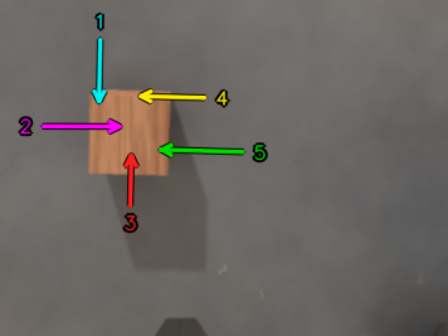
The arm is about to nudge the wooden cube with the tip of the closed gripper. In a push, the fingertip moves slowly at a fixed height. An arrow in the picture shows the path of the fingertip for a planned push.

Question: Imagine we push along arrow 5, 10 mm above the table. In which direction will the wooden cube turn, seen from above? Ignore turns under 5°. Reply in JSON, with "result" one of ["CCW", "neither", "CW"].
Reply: {"result": "CW"}
